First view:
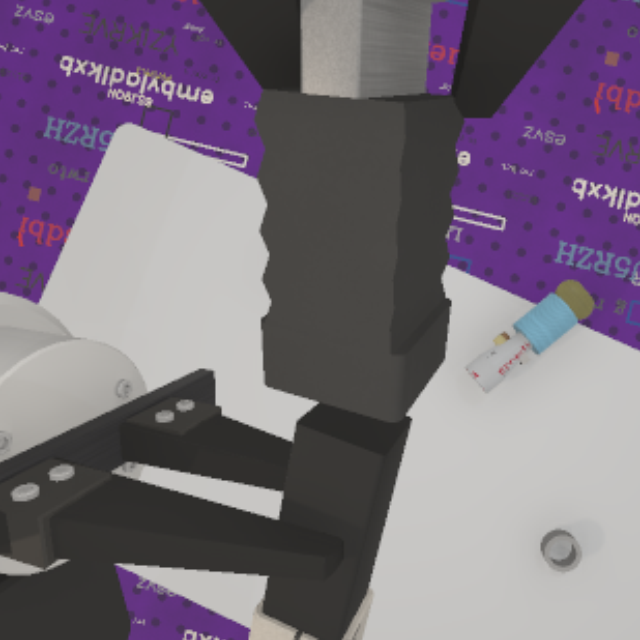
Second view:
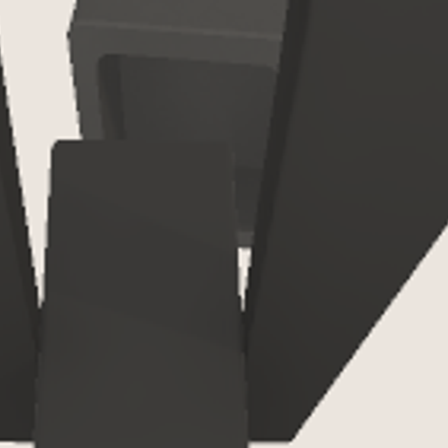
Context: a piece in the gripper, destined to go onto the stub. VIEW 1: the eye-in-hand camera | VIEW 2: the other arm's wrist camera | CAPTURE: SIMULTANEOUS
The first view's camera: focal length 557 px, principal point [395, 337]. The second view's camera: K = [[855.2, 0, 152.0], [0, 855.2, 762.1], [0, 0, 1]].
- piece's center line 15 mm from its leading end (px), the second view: [209, 52]
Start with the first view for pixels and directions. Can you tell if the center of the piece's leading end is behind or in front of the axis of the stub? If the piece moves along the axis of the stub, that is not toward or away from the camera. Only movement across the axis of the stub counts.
in front
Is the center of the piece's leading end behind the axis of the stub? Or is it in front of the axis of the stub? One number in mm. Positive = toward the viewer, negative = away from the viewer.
4.9
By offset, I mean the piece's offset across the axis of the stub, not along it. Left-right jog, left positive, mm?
-1.5 mm
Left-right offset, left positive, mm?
1.5 mm
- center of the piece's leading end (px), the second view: [188, 150]
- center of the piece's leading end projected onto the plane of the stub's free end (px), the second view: [190, 227]
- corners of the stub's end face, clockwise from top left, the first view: [294, 422], [334, 390], [413, 418], [385, 456]
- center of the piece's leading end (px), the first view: [359, 370]
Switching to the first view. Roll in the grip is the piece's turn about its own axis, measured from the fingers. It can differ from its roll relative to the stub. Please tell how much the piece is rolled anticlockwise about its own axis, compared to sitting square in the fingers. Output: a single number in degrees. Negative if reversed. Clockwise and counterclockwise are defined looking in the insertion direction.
-22.8
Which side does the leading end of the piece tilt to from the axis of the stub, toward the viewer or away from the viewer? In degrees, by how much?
away, 8.1°
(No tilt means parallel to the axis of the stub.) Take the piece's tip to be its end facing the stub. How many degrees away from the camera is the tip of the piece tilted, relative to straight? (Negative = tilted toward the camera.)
8.1°
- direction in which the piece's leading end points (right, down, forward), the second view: [-0.17, 0.95, -0.26]
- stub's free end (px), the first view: [357, 420]
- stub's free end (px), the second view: [142, 227]
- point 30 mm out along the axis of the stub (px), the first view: [390, 269]
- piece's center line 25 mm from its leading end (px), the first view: [364, 232]
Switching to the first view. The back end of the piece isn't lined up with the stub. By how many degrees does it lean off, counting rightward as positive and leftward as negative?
-8.7°
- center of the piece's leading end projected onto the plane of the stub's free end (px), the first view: [346, 430]
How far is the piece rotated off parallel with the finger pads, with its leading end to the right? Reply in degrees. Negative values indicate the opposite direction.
-1.5
